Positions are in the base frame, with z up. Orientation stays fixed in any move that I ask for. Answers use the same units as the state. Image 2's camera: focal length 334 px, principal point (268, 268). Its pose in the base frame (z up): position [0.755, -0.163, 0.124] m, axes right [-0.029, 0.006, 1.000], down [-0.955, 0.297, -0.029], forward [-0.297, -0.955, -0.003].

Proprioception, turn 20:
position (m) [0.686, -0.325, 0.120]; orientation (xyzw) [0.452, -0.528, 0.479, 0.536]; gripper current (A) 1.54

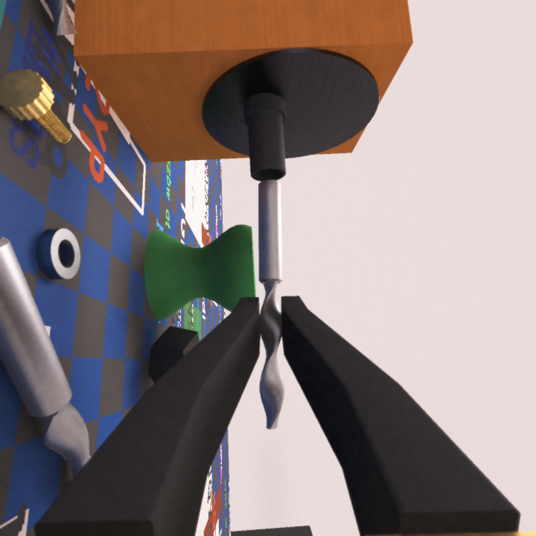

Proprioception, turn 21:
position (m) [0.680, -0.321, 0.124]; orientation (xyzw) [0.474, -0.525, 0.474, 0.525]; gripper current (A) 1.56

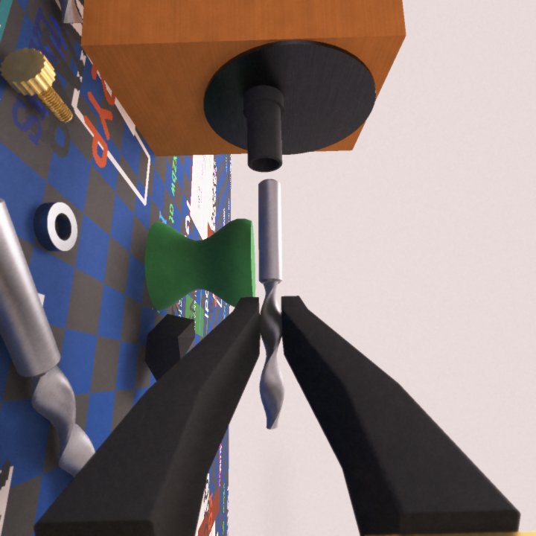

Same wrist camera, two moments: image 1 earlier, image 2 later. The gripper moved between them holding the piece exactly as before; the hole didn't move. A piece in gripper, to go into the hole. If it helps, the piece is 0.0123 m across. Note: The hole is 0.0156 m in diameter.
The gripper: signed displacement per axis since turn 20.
[-0.006, 0.004, 0.004]
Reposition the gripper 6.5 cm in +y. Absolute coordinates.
[0.680, -0.256, 0.124]
